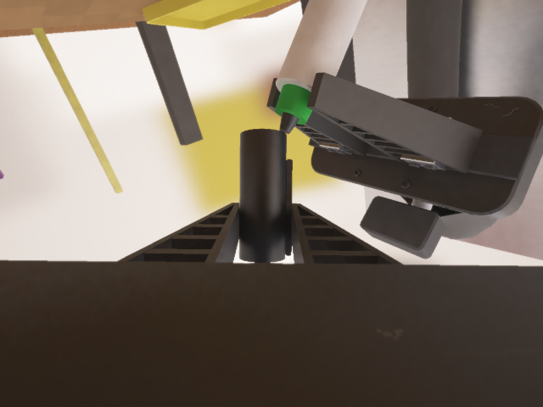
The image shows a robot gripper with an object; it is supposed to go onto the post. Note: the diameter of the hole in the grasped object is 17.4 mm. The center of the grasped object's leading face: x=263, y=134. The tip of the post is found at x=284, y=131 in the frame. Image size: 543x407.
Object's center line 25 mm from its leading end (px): x=262, y=192
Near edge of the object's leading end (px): x=264, y=128
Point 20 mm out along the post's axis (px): x=266, y=175
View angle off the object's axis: 76.4°
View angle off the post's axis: 76.8°
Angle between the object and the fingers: 72.0°
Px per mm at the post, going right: 2.4
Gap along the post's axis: 4.1 mm
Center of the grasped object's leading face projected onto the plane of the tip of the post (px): x=267, y=125
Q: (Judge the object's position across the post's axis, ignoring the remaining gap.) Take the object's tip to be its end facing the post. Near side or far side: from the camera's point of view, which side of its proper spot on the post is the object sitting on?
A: Far side
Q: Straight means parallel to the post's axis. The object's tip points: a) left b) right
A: a
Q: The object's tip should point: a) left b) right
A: b
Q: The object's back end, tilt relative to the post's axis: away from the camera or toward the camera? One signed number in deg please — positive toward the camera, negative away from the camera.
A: 3.0
